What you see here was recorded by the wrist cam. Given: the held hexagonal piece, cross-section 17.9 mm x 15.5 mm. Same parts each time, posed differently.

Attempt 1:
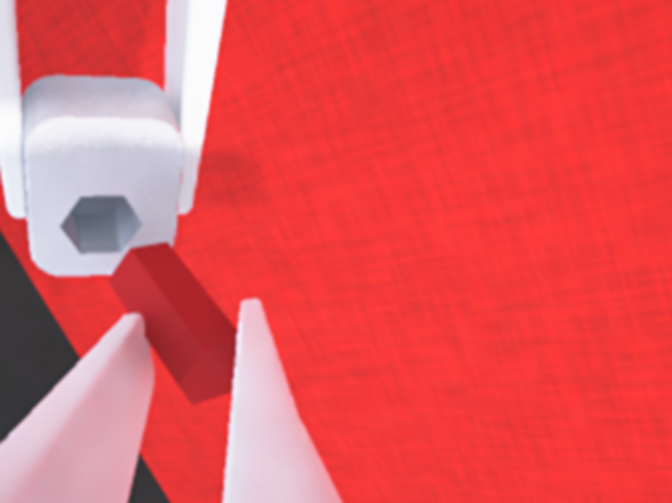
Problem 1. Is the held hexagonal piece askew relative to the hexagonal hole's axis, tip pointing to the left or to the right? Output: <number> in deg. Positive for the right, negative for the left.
-16.0
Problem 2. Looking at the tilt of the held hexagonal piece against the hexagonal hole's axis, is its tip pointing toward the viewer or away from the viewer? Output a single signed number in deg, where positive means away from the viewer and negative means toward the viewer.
-2.5
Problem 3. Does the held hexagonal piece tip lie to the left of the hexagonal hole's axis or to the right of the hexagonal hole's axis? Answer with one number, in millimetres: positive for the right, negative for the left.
6.8
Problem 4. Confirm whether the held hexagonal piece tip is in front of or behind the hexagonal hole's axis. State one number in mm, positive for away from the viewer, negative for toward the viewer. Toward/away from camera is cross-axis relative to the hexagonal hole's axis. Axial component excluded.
7.6
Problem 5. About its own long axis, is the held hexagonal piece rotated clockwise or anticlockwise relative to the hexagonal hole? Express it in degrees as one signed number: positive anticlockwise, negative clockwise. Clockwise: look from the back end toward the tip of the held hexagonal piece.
-3.1
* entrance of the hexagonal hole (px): [101, 225]
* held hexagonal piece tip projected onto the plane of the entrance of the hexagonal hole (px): [137, 245]
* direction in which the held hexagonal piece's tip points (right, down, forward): [-0.53, -0.65, 0.55]

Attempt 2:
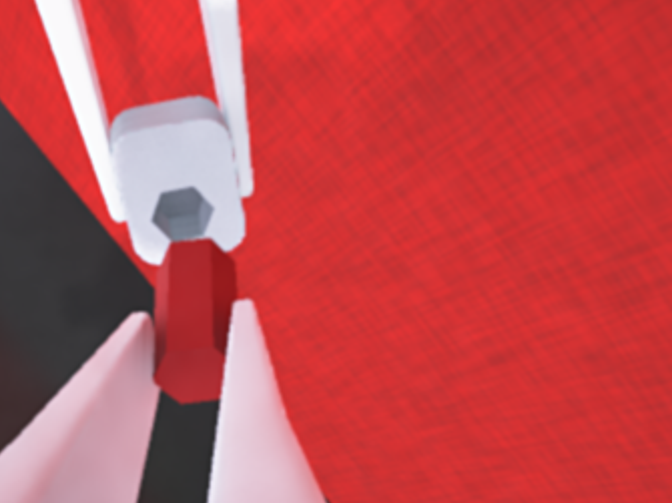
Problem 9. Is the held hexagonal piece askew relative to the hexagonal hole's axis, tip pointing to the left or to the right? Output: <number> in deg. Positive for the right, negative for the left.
7.6
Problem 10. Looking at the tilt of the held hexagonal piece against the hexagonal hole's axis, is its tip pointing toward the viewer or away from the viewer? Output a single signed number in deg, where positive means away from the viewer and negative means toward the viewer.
-8.6
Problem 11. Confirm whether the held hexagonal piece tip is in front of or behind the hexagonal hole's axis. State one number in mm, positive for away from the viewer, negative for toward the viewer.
-8.4
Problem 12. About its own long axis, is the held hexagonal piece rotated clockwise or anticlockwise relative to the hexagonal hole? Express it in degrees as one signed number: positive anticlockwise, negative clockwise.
0.0
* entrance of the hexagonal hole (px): [182, 214]
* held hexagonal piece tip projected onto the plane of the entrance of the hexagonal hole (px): [179, 187]
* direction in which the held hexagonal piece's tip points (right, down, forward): [-0.06, -0.72, 0.69]

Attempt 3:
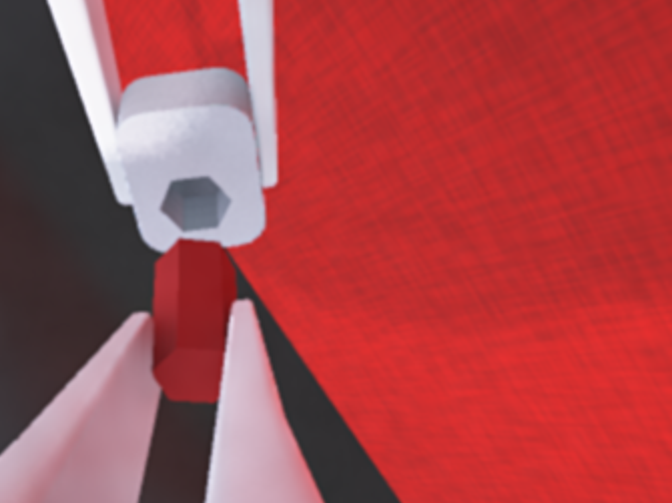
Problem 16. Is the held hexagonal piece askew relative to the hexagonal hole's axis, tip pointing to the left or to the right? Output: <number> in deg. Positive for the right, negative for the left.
0.0
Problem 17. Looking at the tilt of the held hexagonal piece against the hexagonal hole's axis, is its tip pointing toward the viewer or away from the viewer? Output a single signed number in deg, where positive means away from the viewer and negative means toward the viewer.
0.0
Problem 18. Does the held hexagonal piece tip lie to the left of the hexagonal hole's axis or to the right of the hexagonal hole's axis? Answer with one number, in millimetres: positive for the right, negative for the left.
0.0
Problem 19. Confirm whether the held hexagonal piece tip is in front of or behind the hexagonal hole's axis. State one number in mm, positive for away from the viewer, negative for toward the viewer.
0.0
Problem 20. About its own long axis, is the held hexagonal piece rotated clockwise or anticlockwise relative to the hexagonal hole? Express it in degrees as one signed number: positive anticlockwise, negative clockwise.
-15.9
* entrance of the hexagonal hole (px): [195, 204]
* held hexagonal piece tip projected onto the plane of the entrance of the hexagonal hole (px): [195, 204]
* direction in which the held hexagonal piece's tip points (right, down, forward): [-0.06, -0.73, 0.69]

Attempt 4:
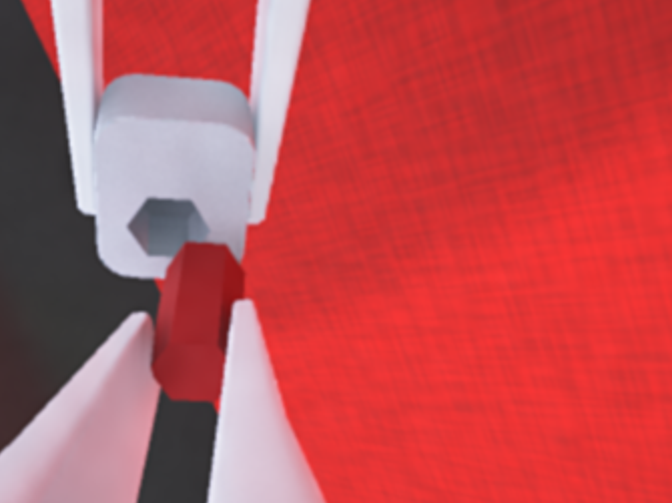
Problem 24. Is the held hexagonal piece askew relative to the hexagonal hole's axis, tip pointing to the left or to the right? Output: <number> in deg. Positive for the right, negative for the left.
4.9
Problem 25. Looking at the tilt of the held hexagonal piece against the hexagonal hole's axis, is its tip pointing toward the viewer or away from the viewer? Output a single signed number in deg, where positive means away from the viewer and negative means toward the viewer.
3.1
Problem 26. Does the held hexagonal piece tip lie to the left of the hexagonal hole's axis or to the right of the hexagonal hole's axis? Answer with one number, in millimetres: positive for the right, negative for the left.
8.2
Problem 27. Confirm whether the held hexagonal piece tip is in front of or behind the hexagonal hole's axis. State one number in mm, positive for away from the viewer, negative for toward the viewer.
10.9
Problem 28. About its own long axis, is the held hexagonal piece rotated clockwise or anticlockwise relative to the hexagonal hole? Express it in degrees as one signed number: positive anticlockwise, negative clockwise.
3.6
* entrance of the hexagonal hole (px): [168, 228]
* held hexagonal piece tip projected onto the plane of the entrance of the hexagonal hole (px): [205, 267]
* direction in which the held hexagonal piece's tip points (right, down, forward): [0.02, -0.68, 0.73]

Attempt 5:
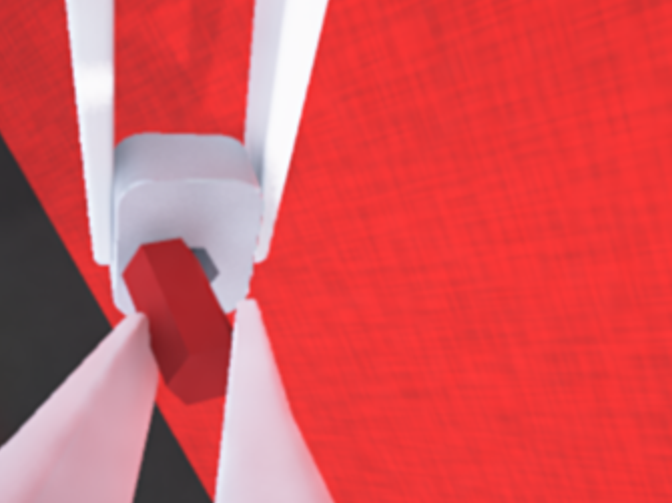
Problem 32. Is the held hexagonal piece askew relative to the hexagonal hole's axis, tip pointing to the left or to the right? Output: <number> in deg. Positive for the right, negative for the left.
-9.9
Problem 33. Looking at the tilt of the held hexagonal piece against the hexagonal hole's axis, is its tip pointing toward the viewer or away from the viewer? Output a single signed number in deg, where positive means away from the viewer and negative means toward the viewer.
-2.5
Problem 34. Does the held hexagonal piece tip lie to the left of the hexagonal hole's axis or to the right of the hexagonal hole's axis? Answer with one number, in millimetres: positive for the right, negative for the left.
-4.4
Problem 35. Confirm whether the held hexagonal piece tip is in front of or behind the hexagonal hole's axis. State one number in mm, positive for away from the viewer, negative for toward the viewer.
-5.4
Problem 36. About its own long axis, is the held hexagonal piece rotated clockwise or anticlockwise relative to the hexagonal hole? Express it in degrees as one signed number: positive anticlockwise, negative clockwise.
2.6
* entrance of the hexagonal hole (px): [181, 274]
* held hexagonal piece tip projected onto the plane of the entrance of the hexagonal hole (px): [159, 260]
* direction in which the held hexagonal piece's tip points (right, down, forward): [-0.38, -0.71, 0.59]

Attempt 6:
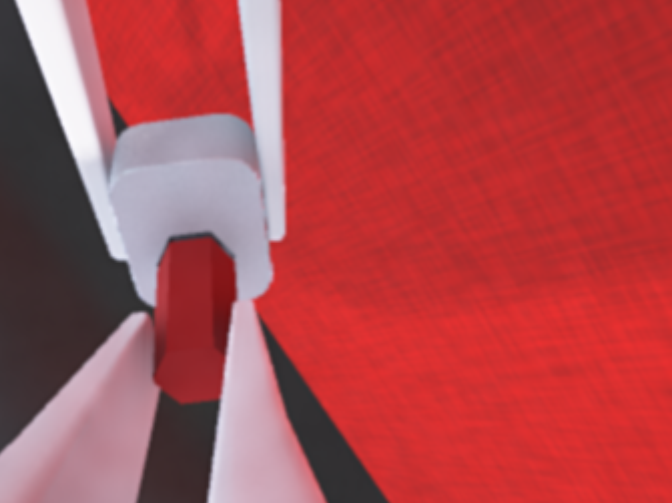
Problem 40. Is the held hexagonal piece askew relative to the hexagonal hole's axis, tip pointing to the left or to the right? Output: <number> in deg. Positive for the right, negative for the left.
0.0
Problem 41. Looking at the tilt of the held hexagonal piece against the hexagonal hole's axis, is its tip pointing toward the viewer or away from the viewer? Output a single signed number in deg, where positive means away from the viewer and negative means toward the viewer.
0.0
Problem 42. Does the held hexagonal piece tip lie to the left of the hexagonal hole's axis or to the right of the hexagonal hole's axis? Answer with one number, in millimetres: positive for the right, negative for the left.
0.0
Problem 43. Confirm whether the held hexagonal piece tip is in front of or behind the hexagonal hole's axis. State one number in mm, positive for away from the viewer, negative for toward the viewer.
0.0
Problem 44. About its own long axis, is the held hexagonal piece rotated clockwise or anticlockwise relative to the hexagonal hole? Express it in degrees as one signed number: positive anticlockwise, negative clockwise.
0.0
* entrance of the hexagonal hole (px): [196, 260]
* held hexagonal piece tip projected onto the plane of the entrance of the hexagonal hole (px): [196, 260]
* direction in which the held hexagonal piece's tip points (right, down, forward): [-0.06, -0.72, 0.69]

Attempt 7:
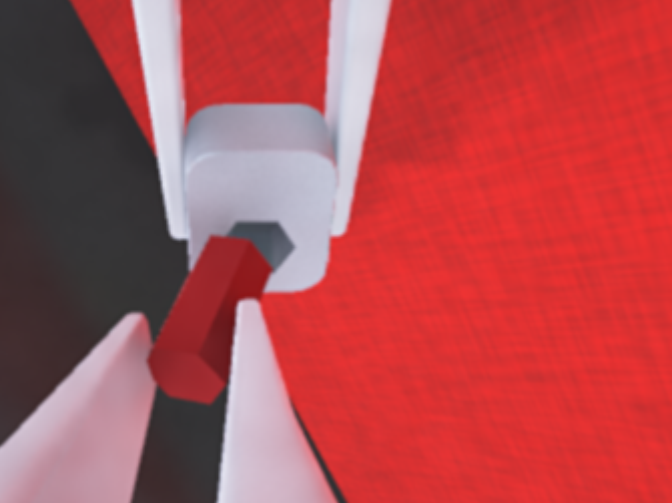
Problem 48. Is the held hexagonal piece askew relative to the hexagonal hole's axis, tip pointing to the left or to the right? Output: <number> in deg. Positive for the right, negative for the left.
20.4
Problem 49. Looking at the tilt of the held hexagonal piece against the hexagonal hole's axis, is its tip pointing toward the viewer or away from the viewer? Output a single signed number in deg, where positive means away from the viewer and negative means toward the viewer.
-0.7
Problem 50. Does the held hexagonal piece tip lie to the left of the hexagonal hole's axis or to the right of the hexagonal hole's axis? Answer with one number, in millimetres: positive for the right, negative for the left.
-5.1
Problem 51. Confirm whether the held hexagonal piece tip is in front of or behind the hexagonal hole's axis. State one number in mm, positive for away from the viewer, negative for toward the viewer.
0.1
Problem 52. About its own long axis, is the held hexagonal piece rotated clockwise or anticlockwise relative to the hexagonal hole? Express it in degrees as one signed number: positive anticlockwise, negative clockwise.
7.5
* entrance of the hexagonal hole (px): [256, 248]
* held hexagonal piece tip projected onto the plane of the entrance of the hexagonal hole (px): [233, 250]
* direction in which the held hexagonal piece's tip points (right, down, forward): [0.29, -0.74, 0.61]

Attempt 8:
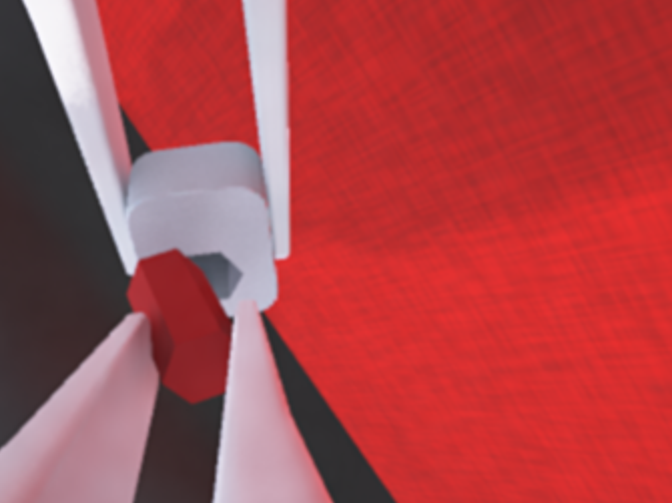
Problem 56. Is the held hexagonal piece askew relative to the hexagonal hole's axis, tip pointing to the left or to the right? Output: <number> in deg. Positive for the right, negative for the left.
-15.5
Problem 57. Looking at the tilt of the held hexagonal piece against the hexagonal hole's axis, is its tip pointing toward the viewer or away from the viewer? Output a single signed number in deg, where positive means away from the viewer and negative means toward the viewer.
11.8
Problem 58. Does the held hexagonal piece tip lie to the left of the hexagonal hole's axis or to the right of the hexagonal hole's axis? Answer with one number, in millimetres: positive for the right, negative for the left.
-9.8
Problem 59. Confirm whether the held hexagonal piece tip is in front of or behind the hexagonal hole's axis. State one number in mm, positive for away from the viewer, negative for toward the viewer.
-6.4
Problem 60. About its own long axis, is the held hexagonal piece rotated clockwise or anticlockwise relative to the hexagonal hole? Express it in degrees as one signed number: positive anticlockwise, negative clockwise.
0.0
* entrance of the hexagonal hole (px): [206, 278]
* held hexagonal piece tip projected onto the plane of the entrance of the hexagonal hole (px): [165, 258]
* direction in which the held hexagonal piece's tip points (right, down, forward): [-0.34, -0.57, 0.75]
